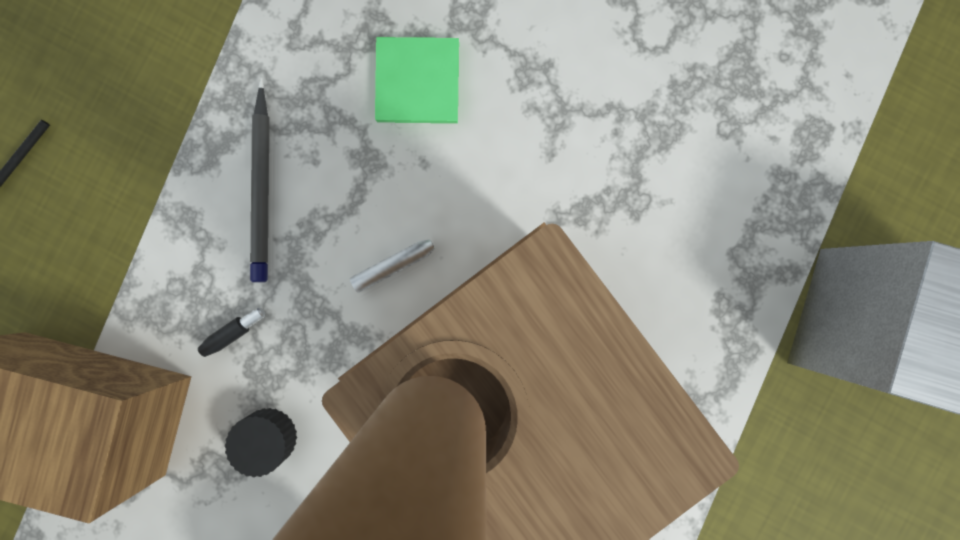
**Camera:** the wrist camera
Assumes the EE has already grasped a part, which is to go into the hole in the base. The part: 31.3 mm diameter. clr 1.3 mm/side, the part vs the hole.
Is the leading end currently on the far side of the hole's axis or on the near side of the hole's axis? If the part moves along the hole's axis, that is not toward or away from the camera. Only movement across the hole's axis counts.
Far side
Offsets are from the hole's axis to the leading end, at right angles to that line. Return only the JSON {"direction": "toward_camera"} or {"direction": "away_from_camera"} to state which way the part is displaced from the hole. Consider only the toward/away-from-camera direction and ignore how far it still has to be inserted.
{"direction": "away_from_camera"}
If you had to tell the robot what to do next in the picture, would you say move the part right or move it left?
I'd say move it right.
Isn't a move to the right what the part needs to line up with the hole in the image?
Yes
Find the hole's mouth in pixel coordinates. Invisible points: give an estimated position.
x=453, y=417
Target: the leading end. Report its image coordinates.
x=430, y=429
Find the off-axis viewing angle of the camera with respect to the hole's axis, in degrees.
16
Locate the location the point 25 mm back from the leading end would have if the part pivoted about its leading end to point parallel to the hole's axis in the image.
x=419, y=460
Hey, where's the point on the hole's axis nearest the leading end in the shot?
x=452, y=420
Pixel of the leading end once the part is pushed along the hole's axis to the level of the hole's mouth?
x=431, y=426
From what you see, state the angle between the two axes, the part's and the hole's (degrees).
0
